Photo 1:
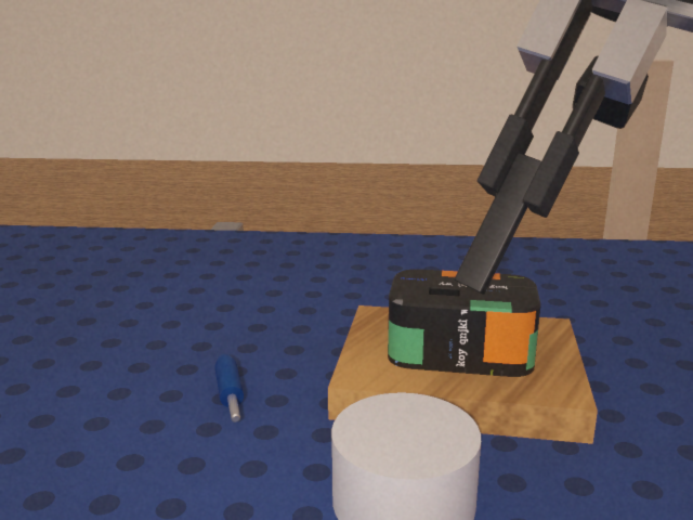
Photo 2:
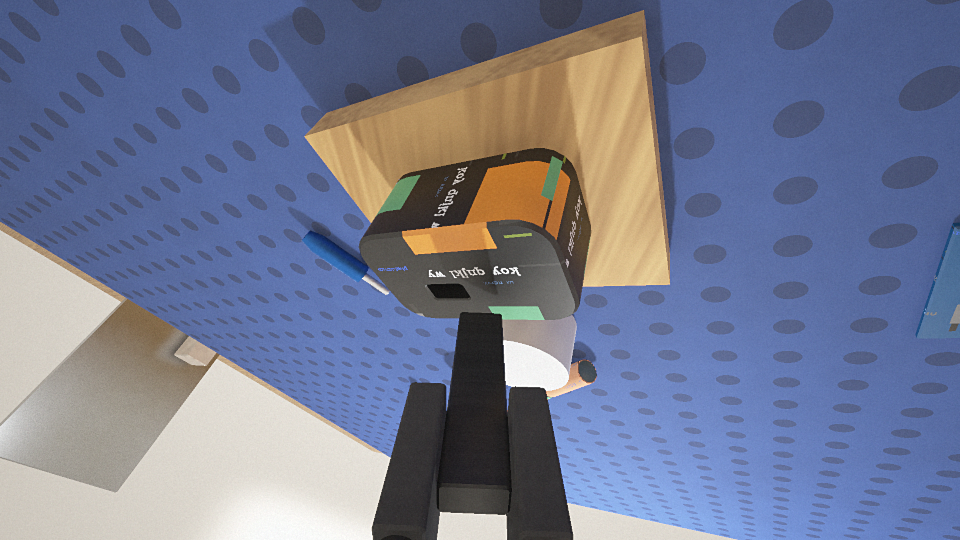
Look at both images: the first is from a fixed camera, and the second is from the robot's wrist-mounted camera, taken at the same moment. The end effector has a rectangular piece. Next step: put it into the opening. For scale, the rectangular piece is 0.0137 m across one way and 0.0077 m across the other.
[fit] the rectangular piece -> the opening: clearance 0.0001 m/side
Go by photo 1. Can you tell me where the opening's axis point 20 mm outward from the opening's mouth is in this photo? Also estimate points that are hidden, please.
x=446, y=250
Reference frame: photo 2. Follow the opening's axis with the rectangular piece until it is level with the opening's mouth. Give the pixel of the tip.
x=485, y=307
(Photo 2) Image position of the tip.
x=480, y=322
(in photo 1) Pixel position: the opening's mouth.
x=444, y=291
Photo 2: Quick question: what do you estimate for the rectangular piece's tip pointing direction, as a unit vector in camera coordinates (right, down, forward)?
[0.02, -0.41, 0.91]
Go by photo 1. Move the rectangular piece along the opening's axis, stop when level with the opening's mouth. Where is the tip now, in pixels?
x=468, y=300
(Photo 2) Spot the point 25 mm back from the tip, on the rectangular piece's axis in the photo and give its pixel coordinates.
x=478, y=371
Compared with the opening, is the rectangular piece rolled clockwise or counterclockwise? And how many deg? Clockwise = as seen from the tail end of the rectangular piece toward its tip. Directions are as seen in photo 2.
Clockwise, 20.9 degrees
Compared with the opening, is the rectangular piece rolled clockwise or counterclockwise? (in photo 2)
Clockwise
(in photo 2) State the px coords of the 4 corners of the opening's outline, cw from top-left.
x=424, y=285, x=460, y=284, x=470, y=299, x=435, y=299
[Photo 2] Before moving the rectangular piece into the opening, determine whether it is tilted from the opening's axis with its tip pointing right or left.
Left
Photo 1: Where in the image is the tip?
x=468, y=287
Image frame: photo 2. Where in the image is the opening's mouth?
x=447, y=292
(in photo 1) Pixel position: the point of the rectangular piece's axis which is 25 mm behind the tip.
x=494, y=236
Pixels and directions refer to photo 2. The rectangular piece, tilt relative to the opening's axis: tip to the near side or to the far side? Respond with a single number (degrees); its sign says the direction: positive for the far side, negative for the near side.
30.8
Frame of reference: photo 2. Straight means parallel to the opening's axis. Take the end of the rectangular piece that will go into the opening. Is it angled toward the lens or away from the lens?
Away from the lens
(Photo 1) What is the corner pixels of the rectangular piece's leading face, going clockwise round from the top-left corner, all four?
x=454, y=280, x=479, y=292, x=483, y=294, x=458, y=282
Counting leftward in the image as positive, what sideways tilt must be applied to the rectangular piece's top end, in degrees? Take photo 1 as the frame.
23.2°
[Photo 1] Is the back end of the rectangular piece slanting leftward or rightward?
It slants rightward.
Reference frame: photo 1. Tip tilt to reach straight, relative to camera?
21.9° away from the camera.
